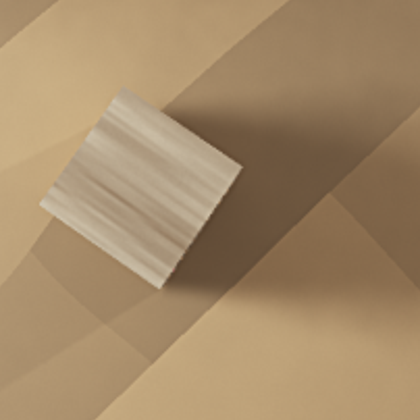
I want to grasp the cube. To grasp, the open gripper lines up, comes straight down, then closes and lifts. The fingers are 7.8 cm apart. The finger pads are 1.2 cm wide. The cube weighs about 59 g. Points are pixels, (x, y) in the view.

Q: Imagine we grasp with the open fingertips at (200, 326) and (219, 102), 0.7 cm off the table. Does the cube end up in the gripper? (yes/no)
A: no
